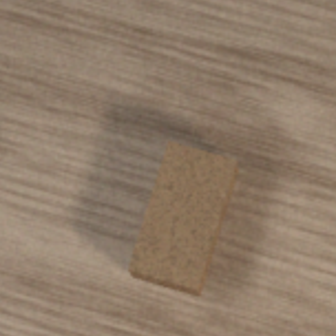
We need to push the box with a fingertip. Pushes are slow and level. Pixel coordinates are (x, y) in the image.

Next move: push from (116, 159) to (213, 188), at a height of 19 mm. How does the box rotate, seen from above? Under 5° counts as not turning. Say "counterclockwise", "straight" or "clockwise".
clockwise
